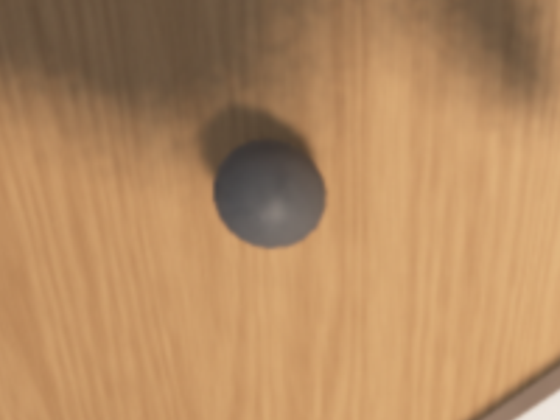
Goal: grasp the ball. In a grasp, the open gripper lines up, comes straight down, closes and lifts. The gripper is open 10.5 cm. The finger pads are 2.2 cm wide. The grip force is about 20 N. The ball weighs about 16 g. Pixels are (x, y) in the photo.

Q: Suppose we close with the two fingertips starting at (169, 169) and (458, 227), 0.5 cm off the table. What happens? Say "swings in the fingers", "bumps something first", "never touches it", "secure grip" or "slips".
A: secure grip
